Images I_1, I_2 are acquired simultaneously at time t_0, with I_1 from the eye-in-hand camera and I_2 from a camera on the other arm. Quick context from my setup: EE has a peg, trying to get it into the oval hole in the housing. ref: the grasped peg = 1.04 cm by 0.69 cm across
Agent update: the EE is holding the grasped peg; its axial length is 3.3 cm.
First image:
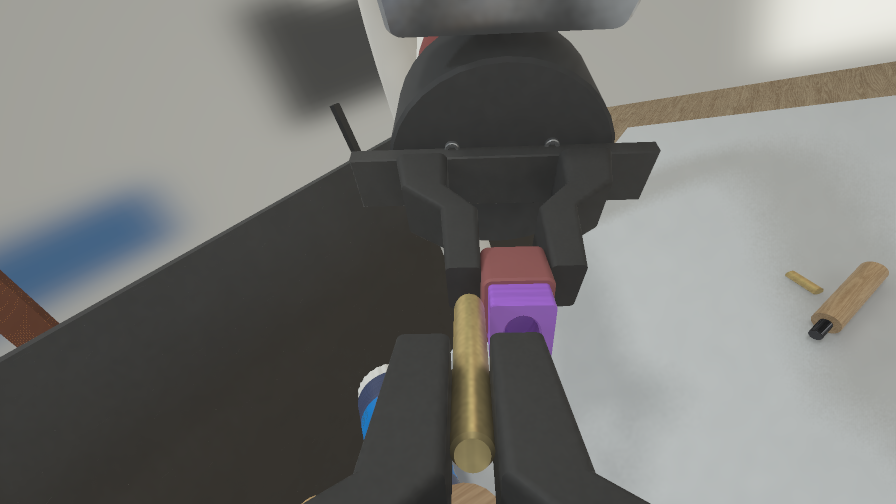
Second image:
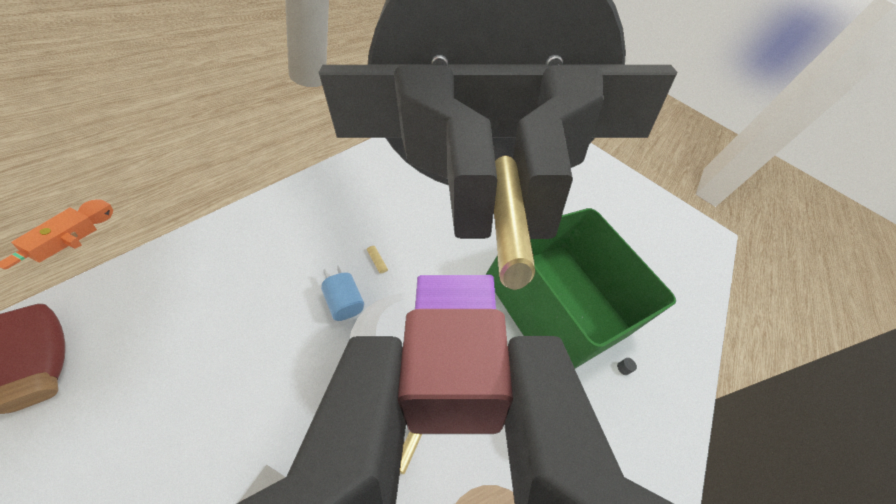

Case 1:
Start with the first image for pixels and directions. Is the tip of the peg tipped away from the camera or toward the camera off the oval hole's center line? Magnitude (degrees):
0°
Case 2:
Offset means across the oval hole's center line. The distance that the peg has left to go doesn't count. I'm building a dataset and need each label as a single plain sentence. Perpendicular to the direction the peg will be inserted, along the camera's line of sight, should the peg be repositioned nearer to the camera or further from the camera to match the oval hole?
It should be repositioned further from the camera.
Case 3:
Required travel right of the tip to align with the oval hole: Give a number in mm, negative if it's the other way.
11.4
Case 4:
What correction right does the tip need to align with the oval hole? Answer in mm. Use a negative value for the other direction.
11.4
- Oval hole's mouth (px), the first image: x=521, y=336
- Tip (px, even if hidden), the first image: x=469, y=310
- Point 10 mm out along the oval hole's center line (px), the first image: x=528, y=369
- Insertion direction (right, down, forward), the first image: [0.02, -0.50, 0.87]
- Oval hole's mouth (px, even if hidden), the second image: x=455, y=300
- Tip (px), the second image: x=517, y=276
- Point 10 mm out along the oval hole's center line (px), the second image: x=455, y=263
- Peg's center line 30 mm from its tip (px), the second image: x=504, y=179
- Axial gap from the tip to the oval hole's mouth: 0.2 mm
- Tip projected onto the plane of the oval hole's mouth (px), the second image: x=517, y=277
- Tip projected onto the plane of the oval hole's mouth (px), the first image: x=469, y=309
